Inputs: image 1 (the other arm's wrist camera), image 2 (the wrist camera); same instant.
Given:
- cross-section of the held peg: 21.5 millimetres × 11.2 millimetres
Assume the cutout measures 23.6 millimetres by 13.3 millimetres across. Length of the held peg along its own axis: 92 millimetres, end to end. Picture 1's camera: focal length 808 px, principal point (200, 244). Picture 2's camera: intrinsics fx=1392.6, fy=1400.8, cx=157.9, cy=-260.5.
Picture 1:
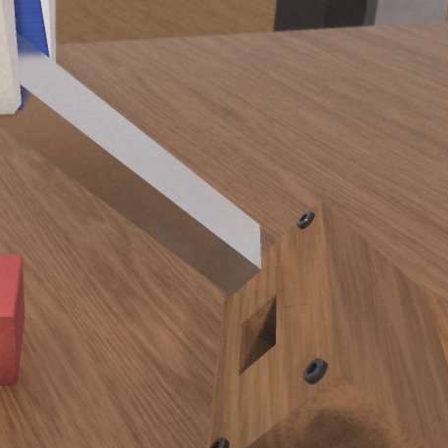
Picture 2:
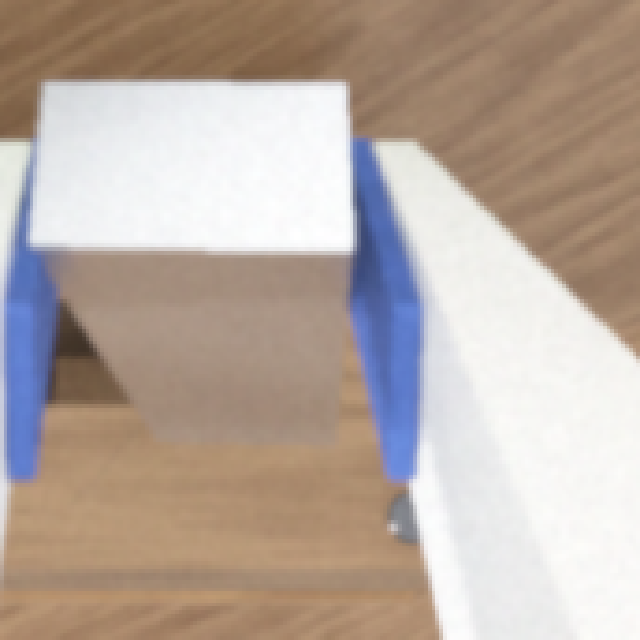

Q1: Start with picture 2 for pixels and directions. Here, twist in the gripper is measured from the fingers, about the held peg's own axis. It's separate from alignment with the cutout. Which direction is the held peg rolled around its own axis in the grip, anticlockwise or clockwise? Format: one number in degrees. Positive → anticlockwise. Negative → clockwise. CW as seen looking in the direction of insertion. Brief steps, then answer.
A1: Across its tip, its midline runs from (159, 391) to (334, 395)
Square in the fingers, that would run from (159, 395) to (334, 392)
So it's rolled about 2° clockwise
Final answer: -2

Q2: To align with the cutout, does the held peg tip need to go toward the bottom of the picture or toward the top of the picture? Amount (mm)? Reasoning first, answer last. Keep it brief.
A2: Tip at (246, 393), cutout at (124, 351)
Gap along the axis ≈ 11.5 mm
Pushed straight in, it lands at (241, 409)
Its miss has a component of 58.1 px toward the bottom of the picture
Scale that way ≈ 8.29 px/mm
Offset = 58.1 / 8.29 = 7.0 mm
Final answer: Up, 7.0 mm

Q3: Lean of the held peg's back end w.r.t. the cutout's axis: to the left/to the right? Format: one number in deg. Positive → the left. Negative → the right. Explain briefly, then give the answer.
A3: Tip at (246, 393)
50 mm back along its center line: (224, 301)
If it were straight, that would be at (274, 297)
The difference has a component of 49.8 px to the left
At about 10.68 px/mm, that's 49.8 / 10.68 = 4.7 mm
Its back end leans asin(4.7 / 50) = 5° that way, so its tip points to the right
Final answer: 5

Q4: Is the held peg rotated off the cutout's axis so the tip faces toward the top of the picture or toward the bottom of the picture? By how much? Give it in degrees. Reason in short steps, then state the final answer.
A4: Tip at (246, 393)
50 mm back along its center line: (224, 301)
If it were straight, that would be at (274, 297)
The difference has a component of 3.7 px toward the bottom of the picture
At about 11.29 px/mm, that's 3.7 / 11.29 = 0.3 mm
Its back end leans asin(0.3 / 50) = 0° that way
Final answer: 0 degrees

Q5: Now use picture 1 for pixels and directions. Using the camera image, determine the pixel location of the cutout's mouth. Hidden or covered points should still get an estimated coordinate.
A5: (258, 333)

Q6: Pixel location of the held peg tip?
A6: (245, 259)

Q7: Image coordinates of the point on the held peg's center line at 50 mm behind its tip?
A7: (95, 143)

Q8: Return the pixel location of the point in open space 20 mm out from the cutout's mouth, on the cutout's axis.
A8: (199, 286)

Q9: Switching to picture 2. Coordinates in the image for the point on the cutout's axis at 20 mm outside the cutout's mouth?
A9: (121, 317)

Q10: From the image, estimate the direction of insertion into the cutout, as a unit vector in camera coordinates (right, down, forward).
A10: [0.00, 0.56, 0.83]

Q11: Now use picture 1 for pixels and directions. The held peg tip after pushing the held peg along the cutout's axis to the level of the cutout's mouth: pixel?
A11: (277, 285)
